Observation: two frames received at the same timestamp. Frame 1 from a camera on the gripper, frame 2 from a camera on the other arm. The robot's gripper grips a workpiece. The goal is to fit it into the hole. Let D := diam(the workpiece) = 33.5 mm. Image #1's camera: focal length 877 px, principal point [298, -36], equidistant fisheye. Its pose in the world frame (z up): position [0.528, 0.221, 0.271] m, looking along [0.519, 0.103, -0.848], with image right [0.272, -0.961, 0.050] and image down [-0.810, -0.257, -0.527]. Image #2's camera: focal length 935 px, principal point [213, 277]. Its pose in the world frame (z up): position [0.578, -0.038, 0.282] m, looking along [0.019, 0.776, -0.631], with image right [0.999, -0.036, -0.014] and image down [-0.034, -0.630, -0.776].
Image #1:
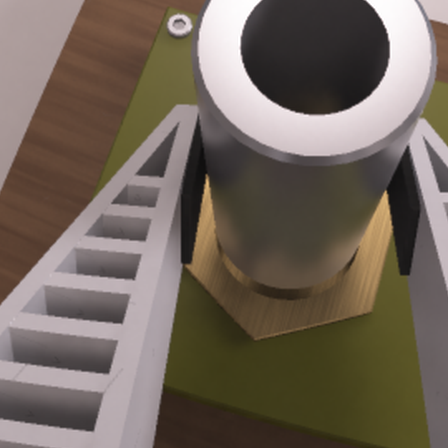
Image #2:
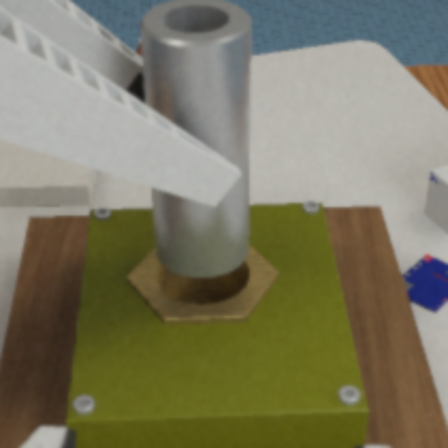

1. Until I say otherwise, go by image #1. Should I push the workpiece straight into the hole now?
Yes. It's lined up and straight, so guide it straight in.
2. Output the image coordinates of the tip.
[289, 216]
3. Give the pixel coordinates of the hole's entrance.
[288, 229]
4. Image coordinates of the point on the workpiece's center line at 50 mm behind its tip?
[301, 139]
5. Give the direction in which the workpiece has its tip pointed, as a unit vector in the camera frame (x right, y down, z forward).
[-0.05, 0.53, 0.85]
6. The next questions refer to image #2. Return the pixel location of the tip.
[202, 248]
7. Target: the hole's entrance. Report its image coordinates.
[202, 273]
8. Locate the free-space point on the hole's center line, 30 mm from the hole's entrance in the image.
[201, 206]
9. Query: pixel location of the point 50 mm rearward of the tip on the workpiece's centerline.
[198, 125]
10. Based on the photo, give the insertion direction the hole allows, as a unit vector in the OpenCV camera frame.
[0.01, 0.78, 0.63]
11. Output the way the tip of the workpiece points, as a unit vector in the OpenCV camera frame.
[0.01, 0.78, 0.63]
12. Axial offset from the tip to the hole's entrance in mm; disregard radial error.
12 mm
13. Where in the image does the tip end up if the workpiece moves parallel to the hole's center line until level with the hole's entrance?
[202, 273]
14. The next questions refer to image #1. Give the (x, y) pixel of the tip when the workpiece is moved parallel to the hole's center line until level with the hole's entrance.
[287, 229]
